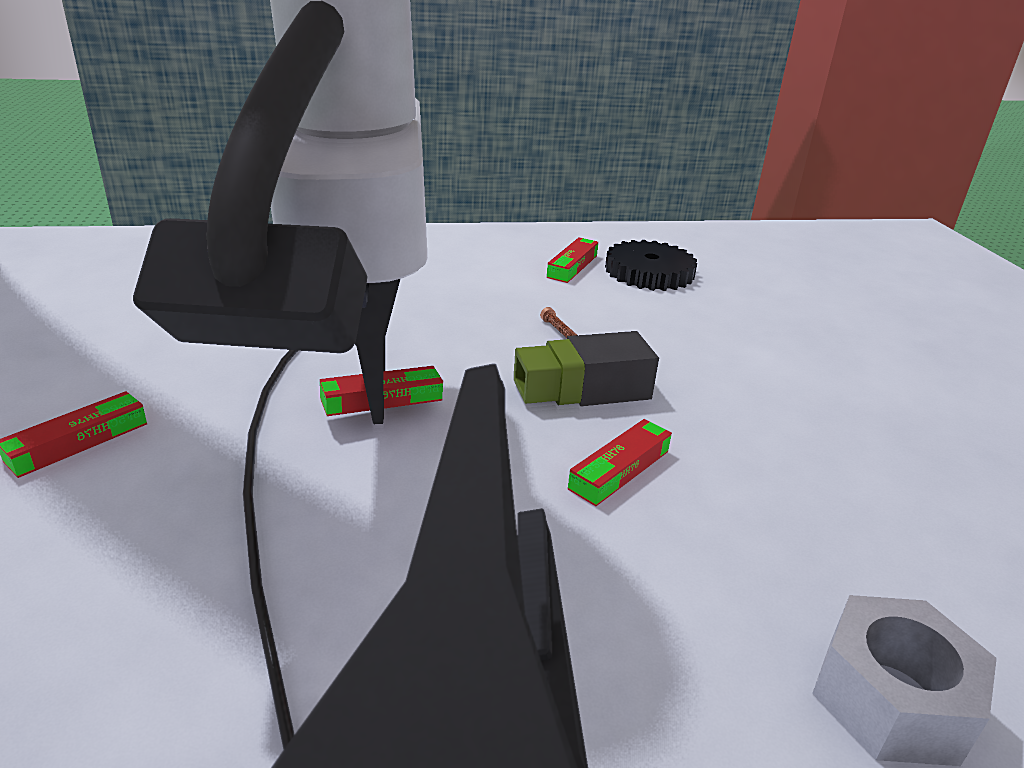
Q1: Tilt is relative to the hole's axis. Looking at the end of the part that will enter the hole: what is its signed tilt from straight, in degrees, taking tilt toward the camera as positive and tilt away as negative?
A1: -8°

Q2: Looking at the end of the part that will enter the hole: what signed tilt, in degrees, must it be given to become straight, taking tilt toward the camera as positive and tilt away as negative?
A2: 8°

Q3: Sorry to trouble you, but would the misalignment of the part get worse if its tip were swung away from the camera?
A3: Yes

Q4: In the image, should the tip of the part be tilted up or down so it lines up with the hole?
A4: down

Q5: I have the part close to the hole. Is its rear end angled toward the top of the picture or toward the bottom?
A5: Bottom

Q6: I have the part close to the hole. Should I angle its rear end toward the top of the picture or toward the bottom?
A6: Top
